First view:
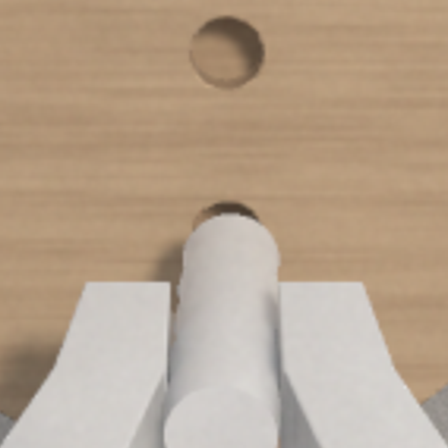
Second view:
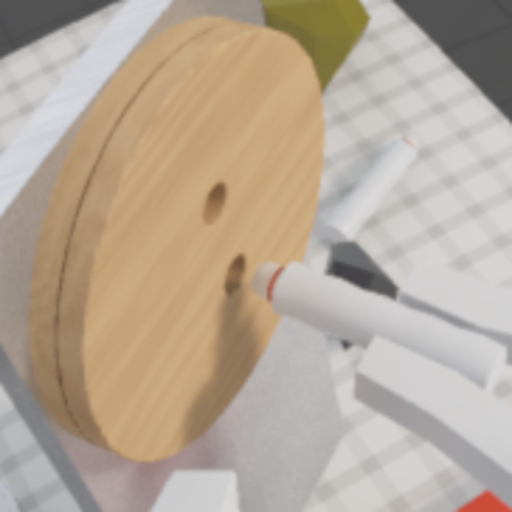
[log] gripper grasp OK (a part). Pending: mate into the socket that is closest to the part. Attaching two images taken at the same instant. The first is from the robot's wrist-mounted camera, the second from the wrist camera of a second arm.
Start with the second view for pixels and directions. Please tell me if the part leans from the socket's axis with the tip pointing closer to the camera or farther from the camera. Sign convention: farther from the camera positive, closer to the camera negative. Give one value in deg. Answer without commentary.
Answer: -1

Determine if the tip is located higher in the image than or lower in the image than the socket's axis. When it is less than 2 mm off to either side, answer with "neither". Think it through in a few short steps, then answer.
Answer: Tip at [258, 277], socket at [235, 274]
Gap along the axis ≈ 5.8 mm
Pushed straight in, it lands at [236, 269]
Its miss has a component of 5.2 px up in the image
Scale that way ≈ 4.35 px/mm
Offset = 5.2 / 4.35 = 1.2 mm
So: neither

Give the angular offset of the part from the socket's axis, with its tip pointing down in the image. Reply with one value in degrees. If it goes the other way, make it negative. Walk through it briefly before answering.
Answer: Tip at [258, 277]
50 mm back along its center line: [457, 356]
If it were straight, that would be at [459, 348]
The difference has a component of 8.2 px down in the image
At about 4.61 px/mm, that's 8.2 / 4.61 = 1.8 mm
Its tail end leans asin(1.8 / 50) = 2° that way, so its tip points up in the image
So: -2

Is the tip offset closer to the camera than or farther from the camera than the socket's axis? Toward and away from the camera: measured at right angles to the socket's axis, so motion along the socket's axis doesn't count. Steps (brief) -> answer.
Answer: The second view: tip at [258, 277], socket at [235, 274]
The first view: tip at [232, 240], socket at [227, 236]
Let g be the gap along the axis, d the offset away from the second view's camera, and s the offset downward in the second view
s ≈ -1.2 mm
In the second view it looks 5.0 mm out along the axis: 0.91 g + 0.41 d = 5.0
In the first view it looks 0.6 mm out along the axis: 0.31 g + 0.82 d + 0.48 s = 0.6
Solving: g = 5.8 mm, d = -0.8 mm
So: Closer
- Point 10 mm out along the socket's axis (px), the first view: [227, 259]
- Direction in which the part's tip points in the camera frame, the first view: [0.02, -0.38, 0.92]
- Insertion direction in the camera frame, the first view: [0.00, -0.35, 0.94]
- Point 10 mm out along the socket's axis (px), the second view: [273, 288]
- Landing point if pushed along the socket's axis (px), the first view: [231, 227]

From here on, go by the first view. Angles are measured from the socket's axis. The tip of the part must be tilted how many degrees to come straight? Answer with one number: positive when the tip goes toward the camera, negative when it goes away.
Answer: -2°
